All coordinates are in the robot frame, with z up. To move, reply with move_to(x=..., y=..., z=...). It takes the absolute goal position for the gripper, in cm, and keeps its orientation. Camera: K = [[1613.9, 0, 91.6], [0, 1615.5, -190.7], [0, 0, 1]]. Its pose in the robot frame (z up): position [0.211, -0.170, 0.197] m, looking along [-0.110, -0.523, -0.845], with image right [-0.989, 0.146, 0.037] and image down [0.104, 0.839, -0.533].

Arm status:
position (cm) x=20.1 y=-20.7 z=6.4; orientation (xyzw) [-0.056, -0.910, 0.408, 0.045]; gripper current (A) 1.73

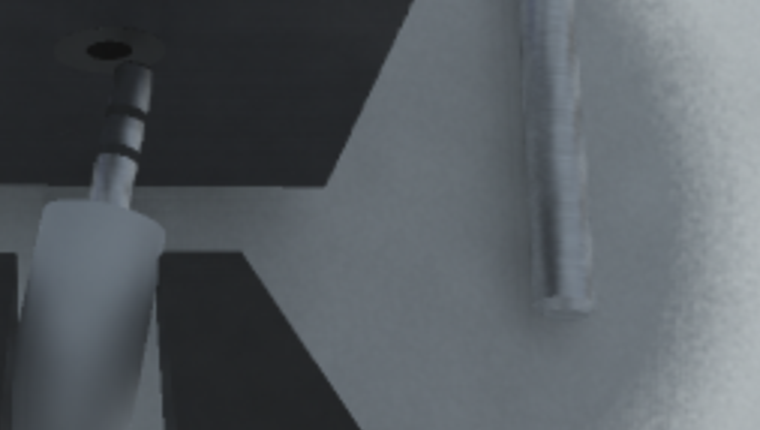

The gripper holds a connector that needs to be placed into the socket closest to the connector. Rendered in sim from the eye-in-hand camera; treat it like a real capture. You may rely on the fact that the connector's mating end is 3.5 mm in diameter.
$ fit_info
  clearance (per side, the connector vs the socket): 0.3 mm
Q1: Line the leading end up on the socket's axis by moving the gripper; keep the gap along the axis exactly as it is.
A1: move_to(x=20.3, y=-20.7, z=6.4)

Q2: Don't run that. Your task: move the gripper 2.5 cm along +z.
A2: move_to(x=20.1, y=-20.7, z=8.9)
